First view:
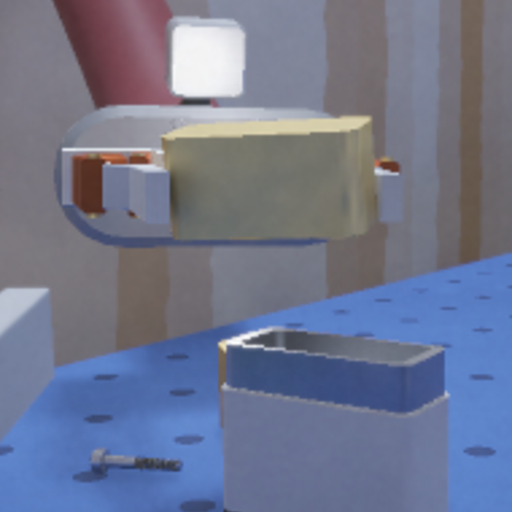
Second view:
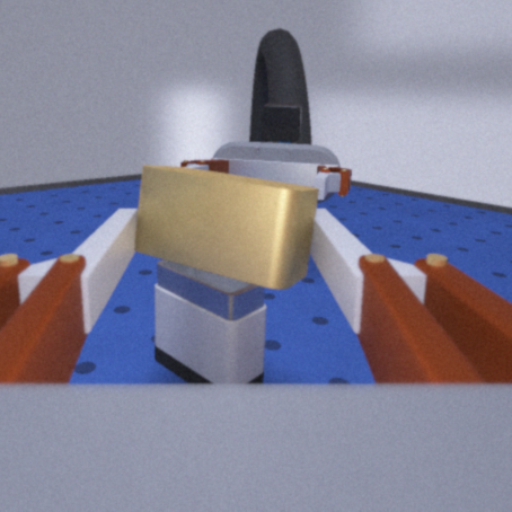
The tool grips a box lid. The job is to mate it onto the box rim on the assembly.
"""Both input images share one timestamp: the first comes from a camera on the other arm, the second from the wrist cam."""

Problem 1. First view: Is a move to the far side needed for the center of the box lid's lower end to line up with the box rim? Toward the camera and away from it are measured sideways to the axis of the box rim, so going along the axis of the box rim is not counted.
no
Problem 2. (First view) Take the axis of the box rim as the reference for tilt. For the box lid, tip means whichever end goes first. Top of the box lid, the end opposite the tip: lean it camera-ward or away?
Away
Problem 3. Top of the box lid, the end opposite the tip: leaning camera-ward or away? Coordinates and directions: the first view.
Camera-ward
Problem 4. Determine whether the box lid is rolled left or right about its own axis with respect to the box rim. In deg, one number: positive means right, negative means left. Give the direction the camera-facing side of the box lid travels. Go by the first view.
17
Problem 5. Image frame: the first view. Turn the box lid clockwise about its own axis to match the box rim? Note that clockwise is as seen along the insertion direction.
yes
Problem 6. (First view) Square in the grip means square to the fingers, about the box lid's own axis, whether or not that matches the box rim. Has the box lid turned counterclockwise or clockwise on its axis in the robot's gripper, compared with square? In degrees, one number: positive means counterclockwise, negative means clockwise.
-27
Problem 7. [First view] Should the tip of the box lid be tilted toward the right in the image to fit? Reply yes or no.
no
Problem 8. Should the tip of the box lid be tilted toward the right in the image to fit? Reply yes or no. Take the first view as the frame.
no
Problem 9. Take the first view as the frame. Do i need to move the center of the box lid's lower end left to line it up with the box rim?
no
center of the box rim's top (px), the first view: (333, 345)
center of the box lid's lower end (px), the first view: (276, 227)
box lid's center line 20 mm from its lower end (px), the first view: (270, 163)
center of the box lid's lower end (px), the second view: (218, 261)
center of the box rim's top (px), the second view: (208, 271)
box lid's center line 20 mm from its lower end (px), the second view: (225, 207)
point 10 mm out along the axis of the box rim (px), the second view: (208, 252)
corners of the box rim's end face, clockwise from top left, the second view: (154, 262), (189, 252), (268, 281), (232, 297)
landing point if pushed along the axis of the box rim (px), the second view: (216, 326)
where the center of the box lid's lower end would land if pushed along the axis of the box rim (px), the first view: (276, 309)
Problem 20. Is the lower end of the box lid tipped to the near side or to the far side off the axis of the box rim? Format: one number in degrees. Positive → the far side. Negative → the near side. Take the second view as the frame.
-6
